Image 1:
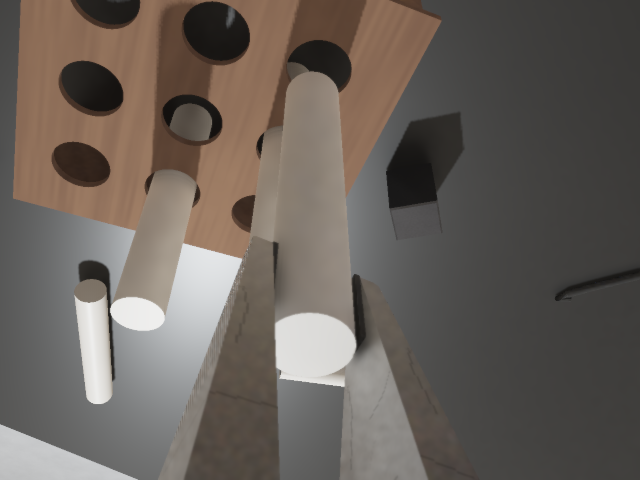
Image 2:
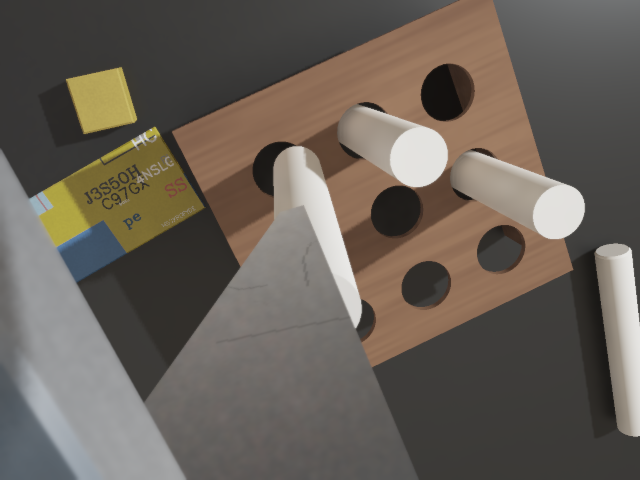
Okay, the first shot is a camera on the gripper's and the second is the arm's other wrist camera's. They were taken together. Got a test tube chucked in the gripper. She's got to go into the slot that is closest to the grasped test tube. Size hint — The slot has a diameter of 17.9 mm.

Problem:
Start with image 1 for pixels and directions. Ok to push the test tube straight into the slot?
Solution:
No. Tilt the test tube's rear end 7.7° to the far side, pivoting on its leading end. Move the test tube 1.5 mm right and 4.0 mm to the near side. Then push it straight in.

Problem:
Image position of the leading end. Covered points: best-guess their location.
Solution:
[312, 95]

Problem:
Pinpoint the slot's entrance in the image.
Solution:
[319, 70]

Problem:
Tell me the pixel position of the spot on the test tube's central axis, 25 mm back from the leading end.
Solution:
[311, 139]

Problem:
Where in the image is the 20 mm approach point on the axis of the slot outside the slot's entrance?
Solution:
[317, 111]

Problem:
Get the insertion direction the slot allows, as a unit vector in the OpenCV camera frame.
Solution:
[0.02, -0.71, 0.71]

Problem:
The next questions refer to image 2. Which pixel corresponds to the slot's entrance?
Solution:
[281, 170]

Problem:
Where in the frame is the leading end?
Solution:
[297, 168]

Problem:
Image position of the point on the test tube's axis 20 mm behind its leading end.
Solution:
[300, 187]

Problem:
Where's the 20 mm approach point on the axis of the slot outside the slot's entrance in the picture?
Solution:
[290, 183]

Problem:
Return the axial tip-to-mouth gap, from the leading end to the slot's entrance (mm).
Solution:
6.2 mm

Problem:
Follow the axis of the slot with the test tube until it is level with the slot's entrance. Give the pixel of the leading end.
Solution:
[294, 165]

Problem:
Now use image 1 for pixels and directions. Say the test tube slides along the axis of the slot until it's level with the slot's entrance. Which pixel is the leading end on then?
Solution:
[312, 83]

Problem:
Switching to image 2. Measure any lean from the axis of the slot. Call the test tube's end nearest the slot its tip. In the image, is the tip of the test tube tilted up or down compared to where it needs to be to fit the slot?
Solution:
up
